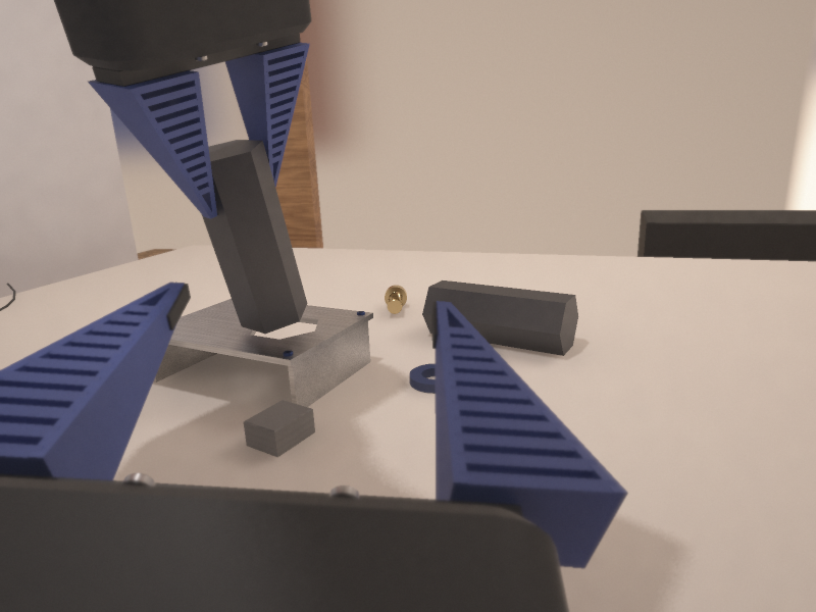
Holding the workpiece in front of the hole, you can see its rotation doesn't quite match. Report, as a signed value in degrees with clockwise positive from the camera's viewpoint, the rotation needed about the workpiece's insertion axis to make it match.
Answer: -8 degrees
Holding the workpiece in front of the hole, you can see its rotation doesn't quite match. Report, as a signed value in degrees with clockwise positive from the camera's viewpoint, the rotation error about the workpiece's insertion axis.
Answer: +8 degrees
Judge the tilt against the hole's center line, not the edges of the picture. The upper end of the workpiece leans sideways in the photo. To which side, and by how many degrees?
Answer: Left, 9°
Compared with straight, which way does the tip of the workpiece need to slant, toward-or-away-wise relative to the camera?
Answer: Toward the camera
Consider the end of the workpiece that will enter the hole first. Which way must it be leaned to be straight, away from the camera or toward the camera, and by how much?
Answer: Toward the camera, 12°
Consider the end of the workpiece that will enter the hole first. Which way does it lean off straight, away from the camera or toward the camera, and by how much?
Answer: Away from the camera, 12°
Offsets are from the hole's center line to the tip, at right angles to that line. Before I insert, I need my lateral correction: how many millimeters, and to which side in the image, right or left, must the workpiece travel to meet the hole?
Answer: 5.1 mm, right
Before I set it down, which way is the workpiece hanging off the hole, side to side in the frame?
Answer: Left
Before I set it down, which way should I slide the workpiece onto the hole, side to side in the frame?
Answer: Right
